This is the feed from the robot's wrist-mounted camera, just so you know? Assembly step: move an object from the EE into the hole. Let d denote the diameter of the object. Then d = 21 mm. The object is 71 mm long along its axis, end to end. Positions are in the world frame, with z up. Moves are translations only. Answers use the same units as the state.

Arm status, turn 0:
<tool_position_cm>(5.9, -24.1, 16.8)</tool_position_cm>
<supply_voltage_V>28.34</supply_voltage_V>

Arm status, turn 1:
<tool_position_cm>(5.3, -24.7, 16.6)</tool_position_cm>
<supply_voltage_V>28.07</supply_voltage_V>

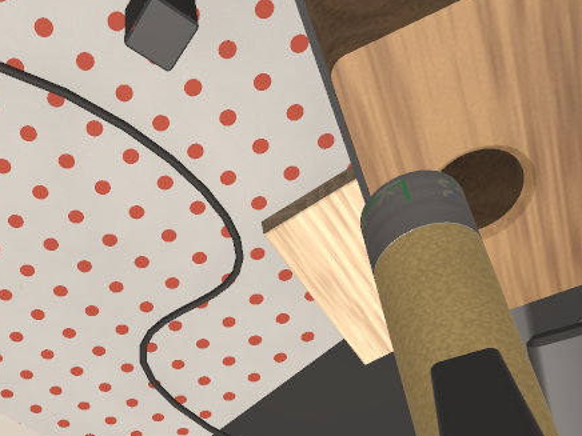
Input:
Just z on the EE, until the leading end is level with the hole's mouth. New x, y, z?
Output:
(5.3, -24.7, 14.7)
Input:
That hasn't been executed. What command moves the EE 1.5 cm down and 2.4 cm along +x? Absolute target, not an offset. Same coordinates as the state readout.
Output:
(7.7, -24.7, 15.1)
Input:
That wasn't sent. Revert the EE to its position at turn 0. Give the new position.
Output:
(5.9, -24.1, 16.8)
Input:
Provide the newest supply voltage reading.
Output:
28.07 V
